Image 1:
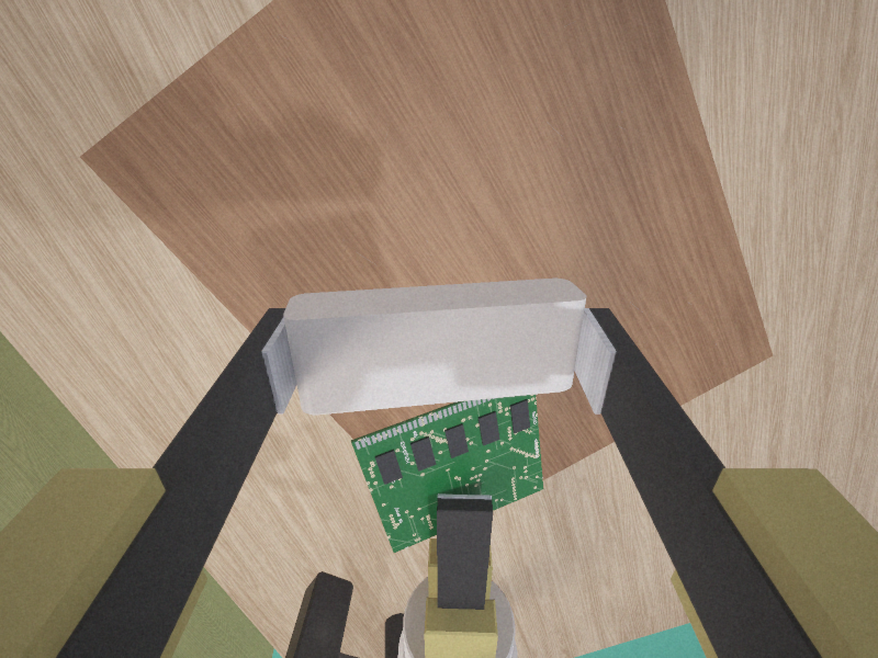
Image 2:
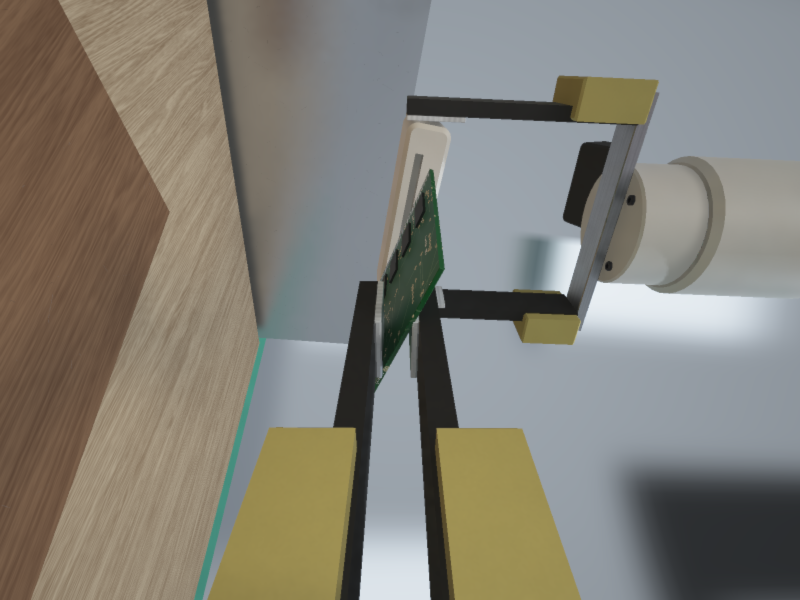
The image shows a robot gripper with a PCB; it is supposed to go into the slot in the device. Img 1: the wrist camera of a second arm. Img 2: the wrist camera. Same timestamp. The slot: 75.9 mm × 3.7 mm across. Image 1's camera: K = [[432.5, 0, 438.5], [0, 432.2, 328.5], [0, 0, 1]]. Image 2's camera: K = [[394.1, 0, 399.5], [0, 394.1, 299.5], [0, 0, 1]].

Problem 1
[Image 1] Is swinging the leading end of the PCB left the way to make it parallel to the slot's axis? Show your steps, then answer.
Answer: Leading end at (446,406)
30 mm back along its center line: (458,461)
If it were straight, that would be at (446,465)
The difference has a component of 12.2 px right
At about 2.44 px/mm, that's 12.2 / 2.44 = 5.0 mm
Its tail end leans asin(5.0 / 30) = 10° that way, so its leading end points left
=> no
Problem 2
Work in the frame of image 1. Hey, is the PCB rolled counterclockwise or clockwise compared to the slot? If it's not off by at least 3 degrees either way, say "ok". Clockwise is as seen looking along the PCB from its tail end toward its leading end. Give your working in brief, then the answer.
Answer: Across its leading end, its midline runs from (355,439) to (529,375)
Matched to the slot, that would run from (353,428) to (536,384)
So it's rolled about 10° clockwise
=> clockwise
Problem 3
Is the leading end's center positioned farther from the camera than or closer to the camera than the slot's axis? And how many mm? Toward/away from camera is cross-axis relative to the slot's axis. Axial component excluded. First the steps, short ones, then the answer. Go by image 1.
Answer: Image 1: leading end at (446,406), slot at (448,384)
Image 2: leading end at (398,243), slot at (403,235)
Let g be the gap along the axis, d the offset away from image 1's camera, and s the offset to the right in image 1
s ≈ -1.0 mm
In image 1 it looks 8.3 mm out along the axis: 0.82 g - 0.57 d = 8.3
In image 2 it looks -2.5 mm across the axis (right is positive): -0.99 d - 0.14 s = -2.5
Solving: g = 12.0 mm, d = 2.7 mm
=> farther, 2.7 mm
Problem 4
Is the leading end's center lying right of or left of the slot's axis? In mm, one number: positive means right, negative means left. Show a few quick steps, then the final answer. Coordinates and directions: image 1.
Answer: Leading end at (446,406), slot at (448,384)
Gap along the axis ≈ 12.0 mm
Pushed straight in, it lands at (446,380)
Its miss has a component of 2.7 px left
Scale that way ≈ 2.77 px/mm
Offset = 2.7 / 2.77 = 1.0 mm
=> -1.0
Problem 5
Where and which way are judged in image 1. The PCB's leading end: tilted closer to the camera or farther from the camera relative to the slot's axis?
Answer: closer
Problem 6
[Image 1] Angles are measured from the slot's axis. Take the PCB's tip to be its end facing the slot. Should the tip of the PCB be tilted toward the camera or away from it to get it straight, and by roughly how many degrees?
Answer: Away from the camera, 3°
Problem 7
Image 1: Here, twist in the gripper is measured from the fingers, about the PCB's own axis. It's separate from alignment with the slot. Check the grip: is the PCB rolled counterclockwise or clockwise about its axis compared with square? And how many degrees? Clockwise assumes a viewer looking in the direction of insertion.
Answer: clockwise, 20 degrees
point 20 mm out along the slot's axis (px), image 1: (448,427)
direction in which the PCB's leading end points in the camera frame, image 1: [-0.17, -0.85, -0.50]
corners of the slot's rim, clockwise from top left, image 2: (415,153), (423,154), (392,302), (386,301)
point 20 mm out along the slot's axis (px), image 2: (405,252)
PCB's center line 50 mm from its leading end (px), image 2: (395,318)
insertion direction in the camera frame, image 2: [-0.04, -0.51, 0.86]
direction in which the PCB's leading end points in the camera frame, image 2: [0.02, -0.65, 0.76]
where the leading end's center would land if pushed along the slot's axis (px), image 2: (397,233)
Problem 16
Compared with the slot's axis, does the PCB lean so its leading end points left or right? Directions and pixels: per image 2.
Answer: right
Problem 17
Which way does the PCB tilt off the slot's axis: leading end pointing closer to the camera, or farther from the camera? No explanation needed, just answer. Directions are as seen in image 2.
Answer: closer
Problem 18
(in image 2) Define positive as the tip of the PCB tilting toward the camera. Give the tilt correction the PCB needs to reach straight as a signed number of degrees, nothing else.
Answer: -9
